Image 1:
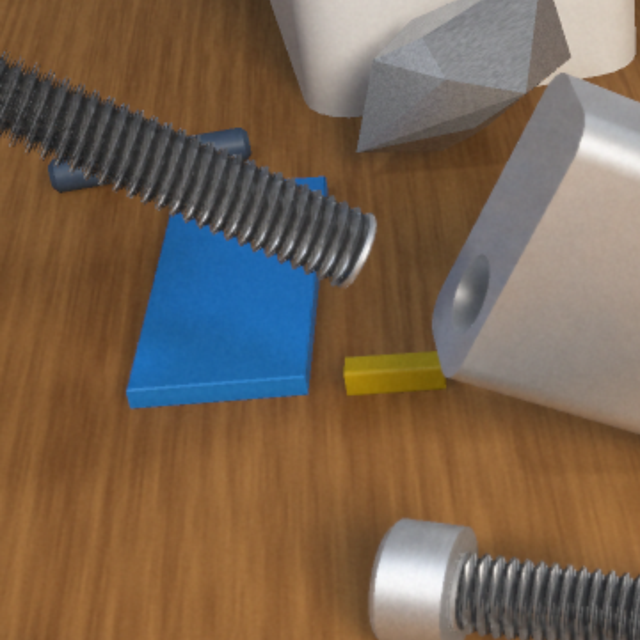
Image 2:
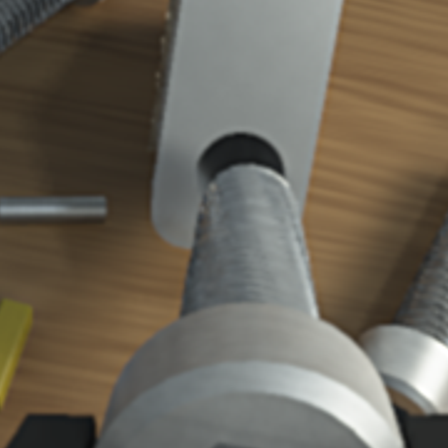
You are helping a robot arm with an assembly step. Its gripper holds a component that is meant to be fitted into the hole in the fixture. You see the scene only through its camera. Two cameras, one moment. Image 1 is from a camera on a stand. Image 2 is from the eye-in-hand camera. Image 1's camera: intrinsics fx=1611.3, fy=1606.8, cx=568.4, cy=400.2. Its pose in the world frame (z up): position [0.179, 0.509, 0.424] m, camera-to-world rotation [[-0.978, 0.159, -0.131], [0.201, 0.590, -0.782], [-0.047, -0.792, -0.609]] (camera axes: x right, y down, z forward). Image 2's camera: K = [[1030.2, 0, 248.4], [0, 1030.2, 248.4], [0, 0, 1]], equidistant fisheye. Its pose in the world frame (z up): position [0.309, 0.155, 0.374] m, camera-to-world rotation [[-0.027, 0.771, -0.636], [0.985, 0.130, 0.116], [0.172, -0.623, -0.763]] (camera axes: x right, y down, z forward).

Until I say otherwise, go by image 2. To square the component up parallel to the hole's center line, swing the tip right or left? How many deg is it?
left, 3 deg

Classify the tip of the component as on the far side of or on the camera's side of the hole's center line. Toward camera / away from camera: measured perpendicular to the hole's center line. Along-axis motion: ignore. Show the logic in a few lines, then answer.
Image 2: tip at (248, 212), hole at (240, 175)
Image 1: tip at (358, 252), hole at (470, 294)
Let g be the gap along the axis, d the offset away from image 2's camera, and s the offset to the right in image 2
s ≈ 0.3 mm
In image 2 it looks 7.5 mm out along the axis: 0.29 g + 0.96 d = 7.5
In image 1 it looks 28.3 mm out along the axis: 0.94 g + 0.05 d - 0.35 s = 28.3
Solving: g = 30.3 mm, d = -1.3 mm
Answer: camera's side

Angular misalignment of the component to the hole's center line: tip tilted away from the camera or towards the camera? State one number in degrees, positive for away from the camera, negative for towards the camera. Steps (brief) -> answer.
If it were straight, the component would be seen about 19° from end-on
It's seen about 14° from end-on
Its tail end leans 19 - 14 = 5° towards the camera, so its tip points away from the camera
Answer: 5
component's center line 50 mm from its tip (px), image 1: (160, 165)
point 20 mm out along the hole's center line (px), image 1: (396, 270)
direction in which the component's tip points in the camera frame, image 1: [0.85, 0.36, 0.39]
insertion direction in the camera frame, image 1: [0.87, 0.26, 0.42]
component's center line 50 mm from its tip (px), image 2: (248, 289)
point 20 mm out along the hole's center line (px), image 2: (245, 202)
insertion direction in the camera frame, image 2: [-0.06, -0.35, 0.93]
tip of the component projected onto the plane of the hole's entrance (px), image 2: (240, 169)
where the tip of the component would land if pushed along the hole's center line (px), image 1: (472, 289)

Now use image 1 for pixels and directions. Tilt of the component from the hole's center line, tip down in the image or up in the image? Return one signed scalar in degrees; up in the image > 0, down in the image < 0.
-6

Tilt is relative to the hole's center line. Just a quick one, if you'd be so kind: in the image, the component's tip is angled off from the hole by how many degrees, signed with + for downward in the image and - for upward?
+6°

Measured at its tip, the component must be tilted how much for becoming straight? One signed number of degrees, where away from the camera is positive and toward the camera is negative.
+2°

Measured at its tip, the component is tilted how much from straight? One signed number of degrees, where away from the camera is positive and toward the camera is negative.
-2°
